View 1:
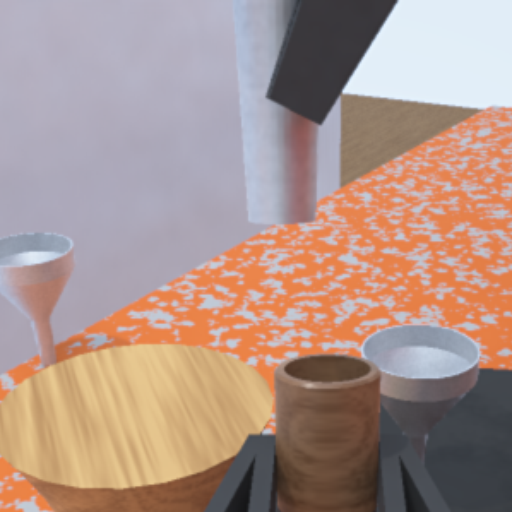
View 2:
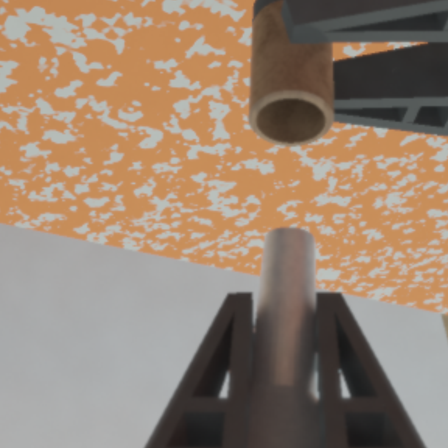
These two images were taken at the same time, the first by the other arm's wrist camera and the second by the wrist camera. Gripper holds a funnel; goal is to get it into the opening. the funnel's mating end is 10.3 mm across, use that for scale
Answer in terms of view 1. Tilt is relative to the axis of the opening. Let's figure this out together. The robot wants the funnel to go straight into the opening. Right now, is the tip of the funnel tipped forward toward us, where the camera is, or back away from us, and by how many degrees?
Forward toward us, 2 degrees.

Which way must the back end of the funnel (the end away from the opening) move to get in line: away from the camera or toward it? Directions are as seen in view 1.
Toward it

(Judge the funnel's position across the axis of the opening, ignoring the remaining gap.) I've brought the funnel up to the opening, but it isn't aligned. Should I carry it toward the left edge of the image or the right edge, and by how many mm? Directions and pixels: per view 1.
The right edge, 5.5 mm

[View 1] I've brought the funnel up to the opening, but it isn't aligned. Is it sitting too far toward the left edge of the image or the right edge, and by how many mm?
The left edge, 5.5 mm

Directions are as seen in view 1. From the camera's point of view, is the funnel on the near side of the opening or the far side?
The near side.

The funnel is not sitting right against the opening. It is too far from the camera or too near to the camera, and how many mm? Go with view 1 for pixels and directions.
Too near to the camera, by 0.8 mm.

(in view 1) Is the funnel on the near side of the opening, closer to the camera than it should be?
Yes
